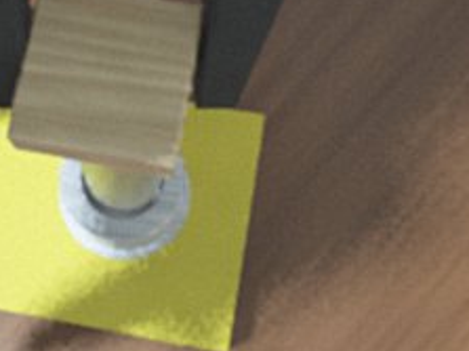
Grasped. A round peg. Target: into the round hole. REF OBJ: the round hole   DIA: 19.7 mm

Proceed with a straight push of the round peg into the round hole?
Yes. It's lined up and straight, so guide it straight in.

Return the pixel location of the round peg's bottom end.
(124, 170)

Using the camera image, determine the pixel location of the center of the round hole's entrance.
(122, 178)

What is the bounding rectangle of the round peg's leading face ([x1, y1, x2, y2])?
[85, 133, 163, 209]

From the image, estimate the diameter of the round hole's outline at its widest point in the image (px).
84 px

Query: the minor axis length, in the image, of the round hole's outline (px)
82 px

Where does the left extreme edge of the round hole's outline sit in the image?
(80, 178)

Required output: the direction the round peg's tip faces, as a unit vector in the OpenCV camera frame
[0.05, 0.23, 0.97]

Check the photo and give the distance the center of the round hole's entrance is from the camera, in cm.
19.4 cm

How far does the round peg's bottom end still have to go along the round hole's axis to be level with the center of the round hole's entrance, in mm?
Unclear from nearly end-on: roughly 4 to 24 mm. A side view would help.

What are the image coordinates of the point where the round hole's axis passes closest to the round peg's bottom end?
(120, 168)

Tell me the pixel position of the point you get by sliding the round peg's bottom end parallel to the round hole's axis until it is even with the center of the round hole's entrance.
(125, 180)
